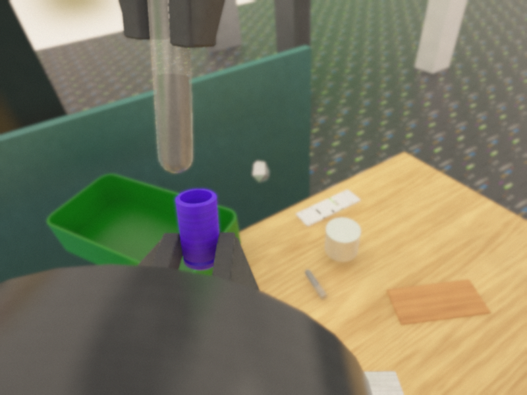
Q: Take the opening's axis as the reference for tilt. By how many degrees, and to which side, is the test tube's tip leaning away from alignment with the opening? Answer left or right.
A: 4 degrees, left
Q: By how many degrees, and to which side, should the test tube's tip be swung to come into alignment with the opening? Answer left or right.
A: 4 degrees, right
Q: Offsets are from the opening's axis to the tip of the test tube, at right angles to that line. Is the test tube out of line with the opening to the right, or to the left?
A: left
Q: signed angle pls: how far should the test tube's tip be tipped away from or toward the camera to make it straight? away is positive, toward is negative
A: -4°
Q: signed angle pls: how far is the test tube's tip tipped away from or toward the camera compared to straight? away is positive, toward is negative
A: +4°
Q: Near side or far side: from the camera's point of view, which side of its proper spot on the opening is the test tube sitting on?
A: Near side
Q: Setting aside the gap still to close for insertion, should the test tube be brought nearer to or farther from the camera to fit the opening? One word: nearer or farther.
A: farther
